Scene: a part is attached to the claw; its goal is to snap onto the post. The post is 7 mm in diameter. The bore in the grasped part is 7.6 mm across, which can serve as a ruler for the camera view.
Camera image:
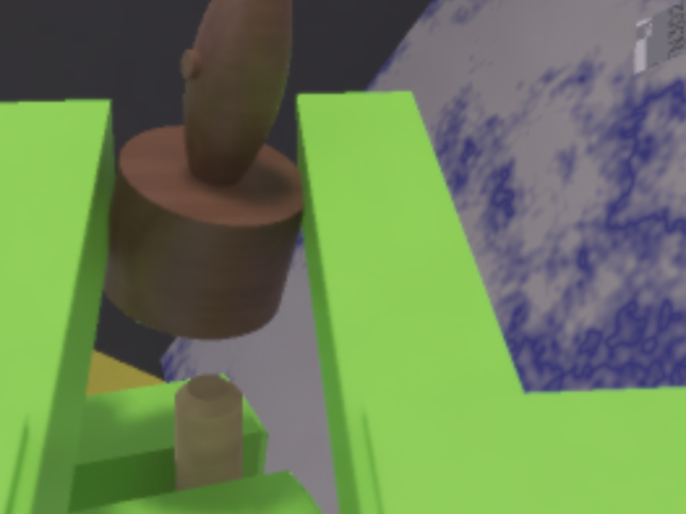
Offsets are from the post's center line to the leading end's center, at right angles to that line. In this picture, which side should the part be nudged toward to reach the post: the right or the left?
It should be nudged toward the right.
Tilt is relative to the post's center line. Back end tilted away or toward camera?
toward
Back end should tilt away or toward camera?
away
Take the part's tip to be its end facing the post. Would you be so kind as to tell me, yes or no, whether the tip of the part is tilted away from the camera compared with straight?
Yes
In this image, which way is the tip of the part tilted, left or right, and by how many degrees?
Left, 11.3 degrees
